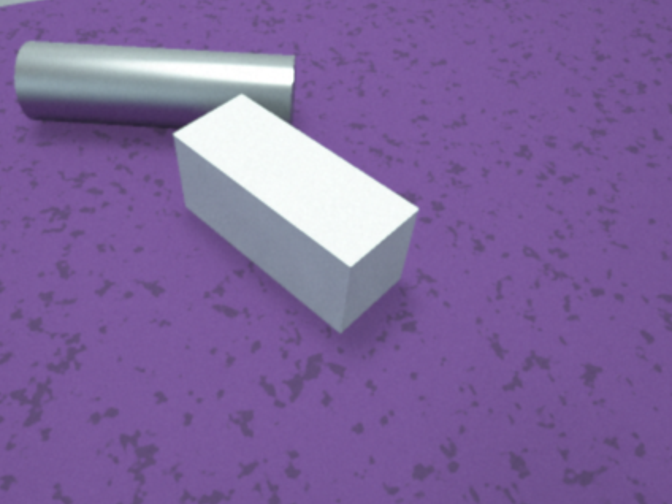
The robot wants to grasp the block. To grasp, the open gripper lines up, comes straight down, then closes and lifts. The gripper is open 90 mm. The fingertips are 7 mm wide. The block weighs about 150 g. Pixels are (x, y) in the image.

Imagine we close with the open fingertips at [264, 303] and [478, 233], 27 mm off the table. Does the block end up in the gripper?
No
